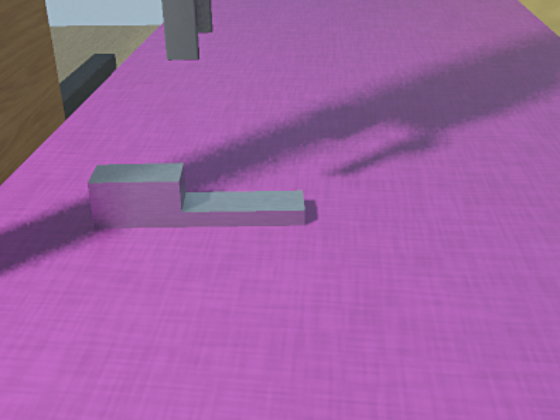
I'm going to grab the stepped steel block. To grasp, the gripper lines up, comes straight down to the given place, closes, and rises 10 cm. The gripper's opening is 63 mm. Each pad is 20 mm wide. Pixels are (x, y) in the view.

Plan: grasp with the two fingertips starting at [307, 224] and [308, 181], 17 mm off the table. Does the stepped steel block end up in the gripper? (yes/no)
no
